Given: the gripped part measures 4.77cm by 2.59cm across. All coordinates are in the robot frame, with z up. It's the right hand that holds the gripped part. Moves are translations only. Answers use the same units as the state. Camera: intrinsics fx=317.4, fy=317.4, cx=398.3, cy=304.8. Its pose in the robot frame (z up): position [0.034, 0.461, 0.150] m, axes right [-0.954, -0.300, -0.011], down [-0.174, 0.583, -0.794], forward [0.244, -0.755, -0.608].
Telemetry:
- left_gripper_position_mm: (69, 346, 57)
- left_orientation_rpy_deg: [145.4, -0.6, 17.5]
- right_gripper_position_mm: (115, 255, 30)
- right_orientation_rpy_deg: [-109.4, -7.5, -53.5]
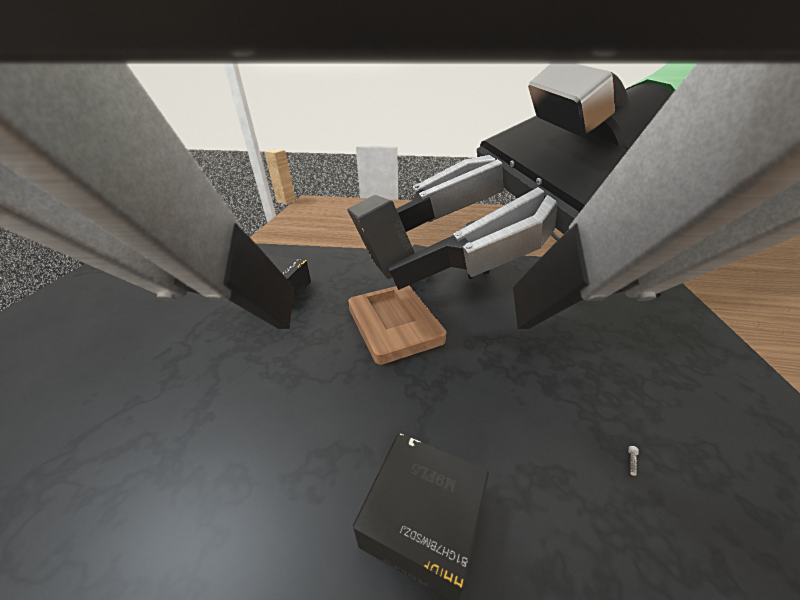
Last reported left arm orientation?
[145.4, -0.6, 17.5]
